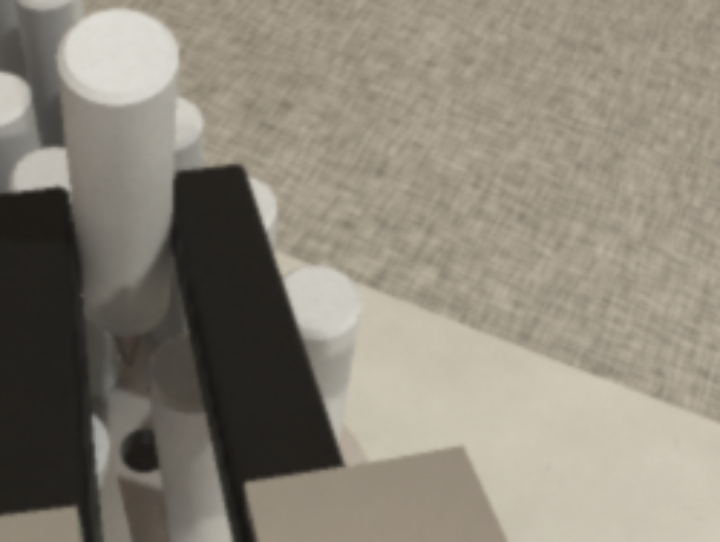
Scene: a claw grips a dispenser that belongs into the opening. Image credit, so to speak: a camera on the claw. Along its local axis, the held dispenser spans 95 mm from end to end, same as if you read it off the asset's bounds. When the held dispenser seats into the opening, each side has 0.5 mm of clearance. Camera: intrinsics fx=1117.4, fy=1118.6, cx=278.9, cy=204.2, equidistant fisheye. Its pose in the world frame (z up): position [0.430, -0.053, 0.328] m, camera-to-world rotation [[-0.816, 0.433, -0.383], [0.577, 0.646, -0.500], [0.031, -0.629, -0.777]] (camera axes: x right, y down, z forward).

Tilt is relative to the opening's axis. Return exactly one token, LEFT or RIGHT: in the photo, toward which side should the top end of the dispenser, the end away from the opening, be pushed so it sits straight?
LEFT

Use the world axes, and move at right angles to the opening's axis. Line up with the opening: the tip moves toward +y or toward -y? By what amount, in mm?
2.9 mm +y

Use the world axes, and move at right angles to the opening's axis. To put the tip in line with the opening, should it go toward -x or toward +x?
+x

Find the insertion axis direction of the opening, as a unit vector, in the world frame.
[0.00, 0.00, -1.00]

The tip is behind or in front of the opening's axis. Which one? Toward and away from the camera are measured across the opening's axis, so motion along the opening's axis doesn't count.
behind

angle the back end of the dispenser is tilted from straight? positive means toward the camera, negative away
+9.0°

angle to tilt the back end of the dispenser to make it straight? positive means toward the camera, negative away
-9.0°

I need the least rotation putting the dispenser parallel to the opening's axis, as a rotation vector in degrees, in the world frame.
[9, -1, 0]

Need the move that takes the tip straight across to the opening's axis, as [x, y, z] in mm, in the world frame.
[1.1, 2.9, 0.0]
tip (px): (129, 362)
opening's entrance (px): (144, 450)
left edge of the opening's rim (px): (119, 454)
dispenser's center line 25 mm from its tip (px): (126, 306)
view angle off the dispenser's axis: 22.4 degrees
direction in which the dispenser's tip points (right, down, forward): [-0.10, 0.51, 0.86]
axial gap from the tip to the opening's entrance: 31.5 mm
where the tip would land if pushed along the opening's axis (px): (141, 437)
